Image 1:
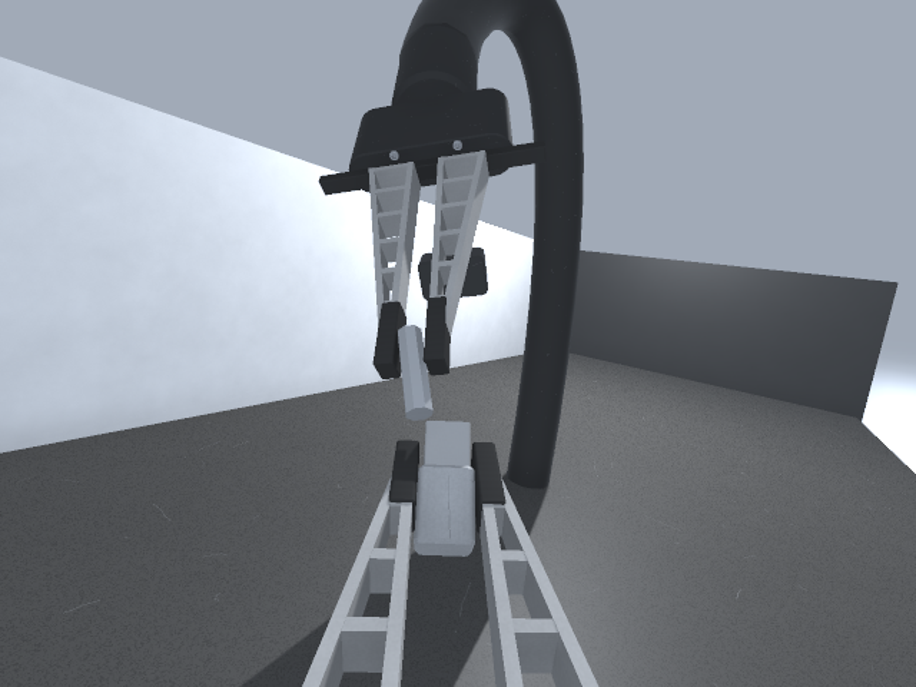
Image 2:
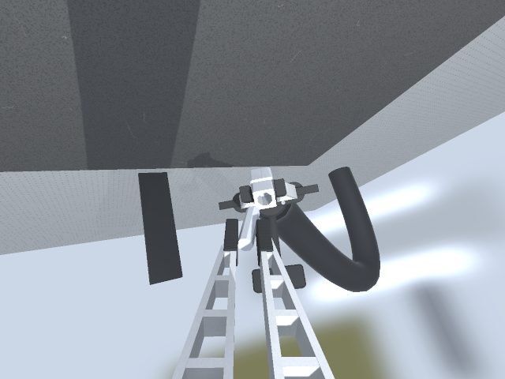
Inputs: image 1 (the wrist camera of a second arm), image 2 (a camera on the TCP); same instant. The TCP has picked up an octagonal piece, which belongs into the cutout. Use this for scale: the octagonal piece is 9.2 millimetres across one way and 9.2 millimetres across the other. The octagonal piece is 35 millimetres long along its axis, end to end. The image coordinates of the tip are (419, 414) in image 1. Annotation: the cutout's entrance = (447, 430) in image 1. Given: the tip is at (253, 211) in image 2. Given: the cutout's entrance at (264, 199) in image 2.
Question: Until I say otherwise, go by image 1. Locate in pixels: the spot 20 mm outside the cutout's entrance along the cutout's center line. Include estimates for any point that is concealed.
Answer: (448, 381)
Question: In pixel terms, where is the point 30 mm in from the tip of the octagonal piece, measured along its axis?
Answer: (410, 343)
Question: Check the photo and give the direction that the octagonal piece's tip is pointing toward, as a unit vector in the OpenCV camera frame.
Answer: [0.15, 0.78, -0.60]
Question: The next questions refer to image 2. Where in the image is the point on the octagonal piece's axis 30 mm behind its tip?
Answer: (246, 239)
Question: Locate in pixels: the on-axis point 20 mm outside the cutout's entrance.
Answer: (267, 214)
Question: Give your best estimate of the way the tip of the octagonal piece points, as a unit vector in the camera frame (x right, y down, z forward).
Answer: [0.15, -0.44, 0.89]
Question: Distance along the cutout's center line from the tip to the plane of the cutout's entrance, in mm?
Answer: 2.6 mm
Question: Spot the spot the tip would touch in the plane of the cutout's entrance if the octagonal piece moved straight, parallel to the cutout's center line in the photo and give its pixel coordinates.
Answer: (252, 209)
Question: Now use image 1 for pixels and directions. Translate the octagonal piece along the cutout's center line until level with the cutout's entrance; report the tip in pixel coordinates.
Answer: (418, 421)
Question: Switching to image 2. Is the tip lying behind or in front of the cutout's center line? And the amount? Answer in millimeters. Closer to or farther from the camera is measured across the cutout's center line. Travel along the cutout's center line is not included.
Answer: behind, 7.4 mm
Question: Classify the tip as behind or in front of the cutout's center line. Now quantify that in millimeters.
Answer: behind, 7.4 mm
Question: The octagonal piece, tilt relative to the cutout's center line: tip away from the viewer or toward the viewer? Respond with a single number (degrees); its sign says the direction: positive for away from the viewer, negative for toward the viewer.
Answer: -1
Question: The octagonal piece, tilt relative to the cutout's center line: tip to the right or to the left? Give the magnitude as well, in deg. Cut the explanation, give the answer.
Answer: right, 10°
